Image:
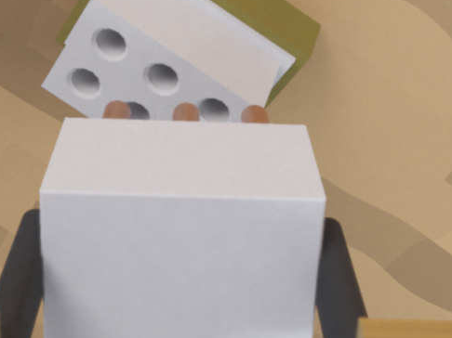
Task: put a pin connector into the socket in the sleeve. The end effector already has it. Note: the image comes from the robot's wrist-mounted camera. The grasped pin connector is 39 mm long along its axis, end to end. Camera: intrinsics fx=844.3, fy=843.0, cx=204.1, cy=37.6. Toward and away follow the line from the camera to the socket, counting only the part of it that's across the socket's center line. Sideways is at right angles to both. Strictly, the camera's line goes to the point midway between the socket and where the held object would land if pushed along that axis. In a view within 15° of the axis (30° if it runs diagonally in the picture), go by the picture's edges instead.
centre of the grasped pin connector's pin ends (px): (184, 145)
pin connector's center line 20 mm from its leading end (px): (182, 203)
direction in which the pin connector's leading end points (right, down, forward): [-0.01, -0.33, 0.94]
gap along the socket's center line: 14.7 mm
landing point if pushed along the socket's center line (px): (207, 98)
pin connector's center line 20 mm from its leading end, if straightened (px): (147, 223)

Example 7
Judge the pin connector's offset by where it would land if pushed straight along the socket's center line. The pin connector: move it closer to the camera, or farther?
Farther

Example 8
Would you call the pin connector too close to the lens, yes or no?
Yes

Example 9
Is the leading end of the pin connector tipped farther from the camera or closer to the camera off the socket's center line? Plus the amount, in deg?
19 degrees farther

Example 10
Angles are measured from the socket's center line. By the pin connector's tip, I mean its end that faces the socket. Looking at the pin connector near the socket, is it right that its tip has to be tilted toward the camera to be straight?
Yes

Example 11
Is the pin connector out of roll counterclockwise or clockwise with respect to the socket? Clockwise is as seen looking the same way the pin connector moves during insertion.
counterclockwise

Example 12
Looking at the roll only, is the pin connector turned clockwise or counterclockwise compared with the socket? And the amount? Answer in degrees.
30 degrees counterclockwise

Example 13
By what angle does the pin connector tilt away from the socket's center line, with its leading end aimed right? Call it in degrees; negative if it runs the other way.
-10

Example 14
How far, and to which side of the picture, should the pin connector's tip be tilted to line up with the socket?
10° to the right
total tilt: 21 degrees
